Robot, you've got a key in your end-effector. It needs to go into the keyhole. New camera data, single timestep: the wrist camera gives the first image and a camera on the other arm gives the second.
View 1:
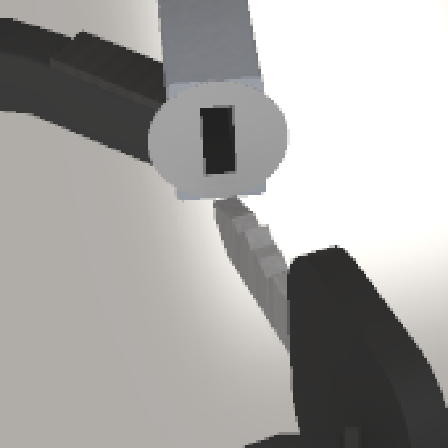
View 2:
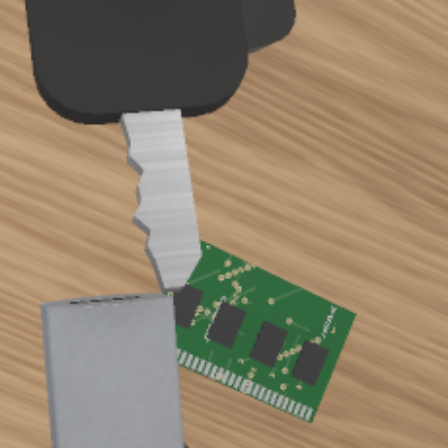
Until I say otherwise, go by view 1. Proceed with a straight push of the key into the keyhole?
No. Tilt the key's back end 16.1 degrees left, pivoting on its leading end. Move the key 0.7 cm closer to the camera. Then slide it straight in.
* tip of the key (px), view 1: (225, 207)
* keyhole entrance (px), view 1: (218, 140)
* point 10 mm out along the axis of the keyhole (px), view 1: (227, 208)
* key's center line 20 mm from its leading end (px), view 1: (312, 339)
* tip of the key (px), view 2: (172, 289)
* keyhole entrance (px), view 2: (104, 300)
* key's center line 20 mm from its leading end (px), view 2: (146, 105)
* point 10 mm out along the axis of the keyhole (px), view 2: (97, 201)
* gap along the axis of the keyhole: 0.0 cm
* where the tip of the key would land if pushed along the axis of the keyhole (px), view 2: (173, 294)
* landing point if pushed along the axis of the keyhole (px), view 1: (225, 203)

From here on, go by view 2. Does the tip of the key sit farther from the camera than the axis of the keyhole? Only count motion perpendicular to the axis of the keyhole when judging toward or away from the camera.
yes
